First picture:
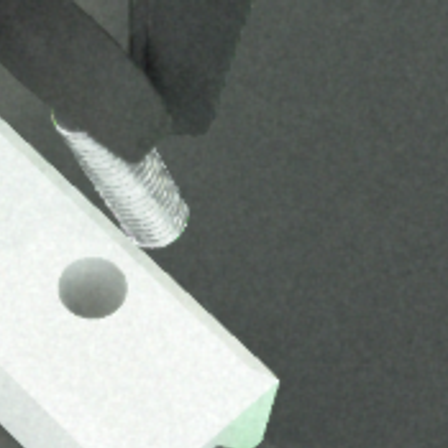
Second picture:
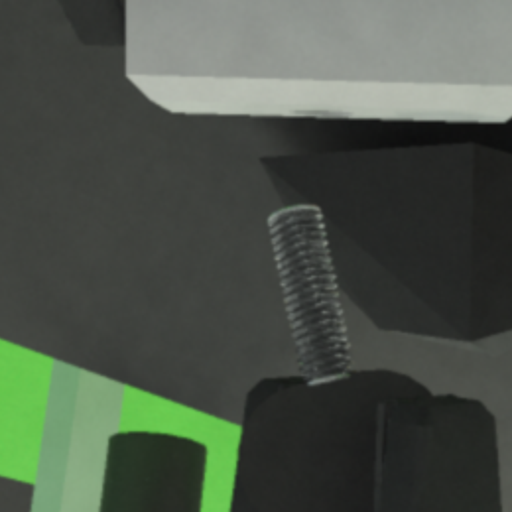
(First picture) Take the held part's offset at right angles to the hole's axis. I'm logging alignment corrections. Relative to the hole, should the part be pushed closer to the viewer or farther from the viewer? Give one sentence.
It should be pushed closer to the viewer.
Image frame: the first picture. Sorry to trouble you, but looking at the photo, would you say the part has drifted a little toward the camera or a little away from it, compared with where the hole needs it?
away
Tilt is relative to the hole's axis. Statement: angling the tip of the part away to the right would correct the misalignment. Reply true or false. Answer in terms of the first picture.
false
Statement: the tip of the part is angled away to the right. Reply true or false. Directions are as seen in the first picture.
true
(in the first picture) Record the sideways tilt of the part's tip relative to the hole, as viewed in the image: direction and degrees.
Right, 20.8°
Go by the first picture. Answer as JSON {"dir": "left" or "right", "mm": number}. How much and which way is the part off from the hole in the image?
{"dir": "right", "mm": 5.4}
